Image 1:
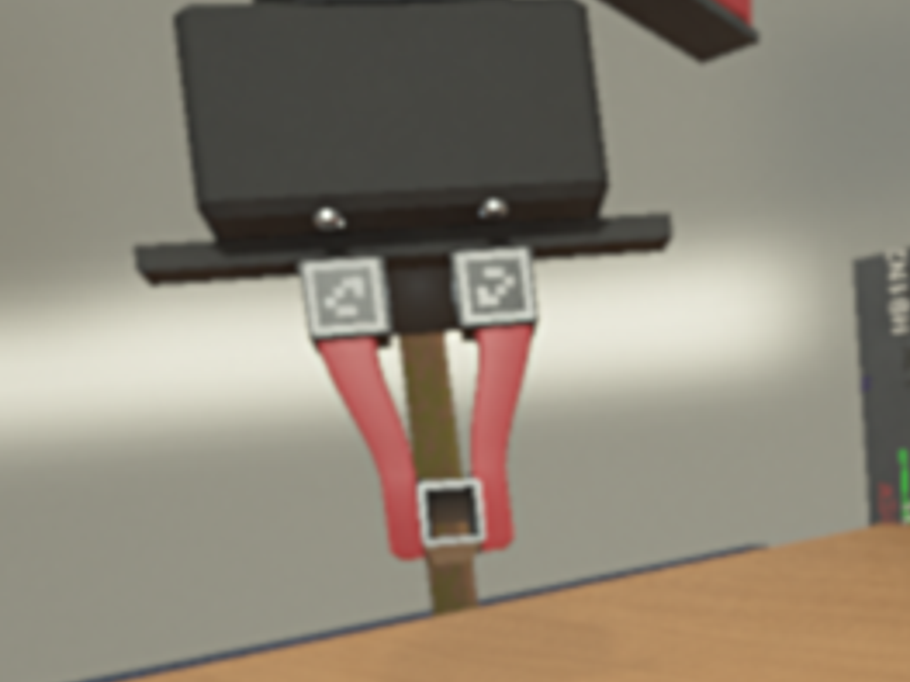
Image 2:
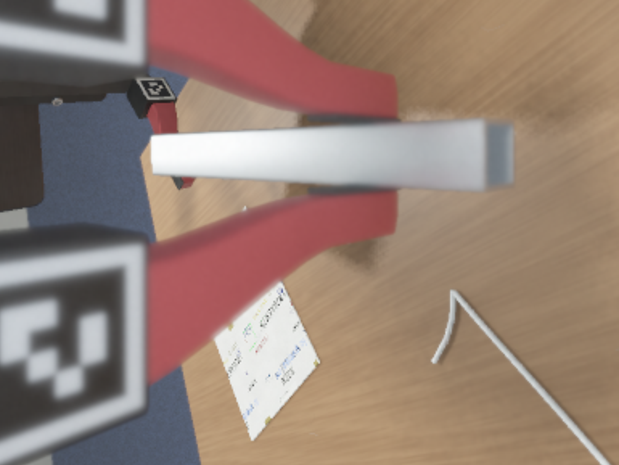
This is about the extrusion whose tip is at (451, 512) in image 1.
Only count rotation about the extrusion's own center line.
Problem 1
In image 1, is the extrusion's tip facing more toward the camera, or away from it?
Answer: toward
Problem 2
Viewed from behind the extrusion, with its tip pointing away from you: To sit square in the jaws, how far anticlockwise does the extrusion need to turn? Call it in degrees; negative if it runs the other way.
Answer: -1.4
